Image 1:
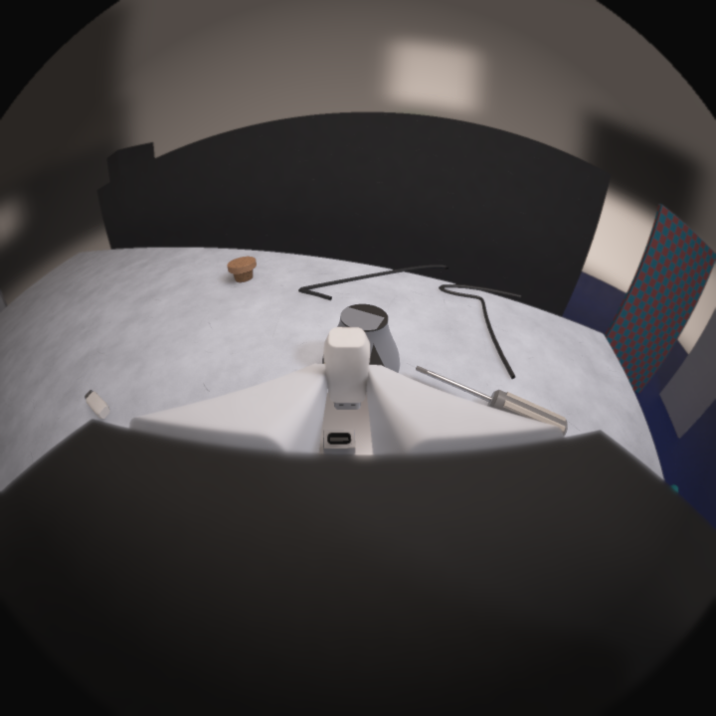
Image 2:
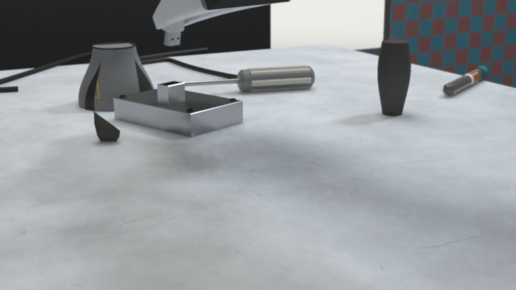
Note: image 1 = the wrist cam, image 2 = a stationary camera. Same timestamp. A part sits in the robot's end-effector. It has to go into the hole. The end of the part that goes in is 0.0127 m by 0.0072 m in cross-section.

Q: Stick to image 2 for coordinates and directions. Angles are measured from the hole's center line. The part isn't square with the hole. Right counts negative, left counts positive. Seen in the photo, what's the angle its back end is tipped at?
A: -7°

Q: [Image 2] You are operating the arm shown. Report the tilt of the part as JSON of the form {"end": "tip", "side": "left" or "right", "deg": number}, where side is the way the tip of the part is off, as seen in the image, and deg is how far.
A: {"end": "tip", "side": "left", "deg": 7}

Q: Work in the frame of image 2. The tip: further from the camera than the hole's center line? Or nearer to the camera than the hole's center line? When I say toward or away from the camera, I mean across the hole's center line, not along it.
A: further

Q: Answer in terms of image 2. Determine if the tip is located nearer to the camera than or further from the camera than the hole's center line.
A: further

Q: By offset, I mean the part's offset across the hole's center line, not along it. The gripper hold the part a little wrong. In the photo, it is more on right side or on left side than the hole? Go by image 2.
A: Right side

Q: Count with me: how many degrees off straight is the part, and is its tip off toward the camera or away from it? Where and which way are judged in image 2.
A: 10 degrees, away from the camera.

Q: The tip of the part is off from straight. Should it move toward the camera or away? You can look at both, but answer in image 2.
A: toward
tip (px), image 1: [347, 403]
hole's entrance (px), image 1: [339, 438]
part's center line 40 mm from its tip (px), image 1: [346, 352]
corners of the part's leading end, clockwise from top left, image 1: [334, 396], [360, 396], [360, 410], [333, 409]
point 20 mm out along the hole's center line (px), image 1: [338, 418]
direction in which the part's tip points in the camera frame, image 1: [-0.03, 0.59, 0.80]
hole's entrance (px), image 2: [170, 83]
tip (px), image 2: [171, 44]
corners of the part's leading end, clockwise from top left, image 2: [162, 43], [175, 41], [181, 44], [168, 46]
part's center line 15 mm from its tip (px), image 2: [173, 25]
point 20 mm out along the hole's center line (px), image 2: [169, 57]
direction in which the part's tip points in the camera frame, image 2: [-0.13, 0.90, 0.41]
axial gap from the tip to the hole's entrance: 0.030 m
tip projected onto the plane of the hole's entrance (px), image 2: [173, 82]
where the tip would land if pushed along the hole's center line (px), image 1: [346, 435]

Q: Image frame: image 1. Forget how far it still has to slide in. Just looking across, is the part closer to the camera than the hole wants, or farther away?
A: farther away

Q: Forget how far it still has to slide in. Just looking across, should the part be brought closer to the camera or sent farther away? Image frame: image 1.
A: closer
